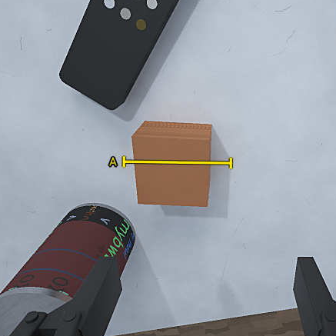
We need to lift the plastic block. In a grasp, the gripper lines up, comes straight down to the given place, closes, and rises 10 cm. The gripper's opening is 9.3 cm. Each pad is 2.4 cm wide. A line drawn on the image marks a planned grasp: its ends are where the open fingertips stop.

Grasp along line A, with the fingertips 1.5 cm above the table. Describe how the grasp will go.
It's held firmly, and lifts cleanly.
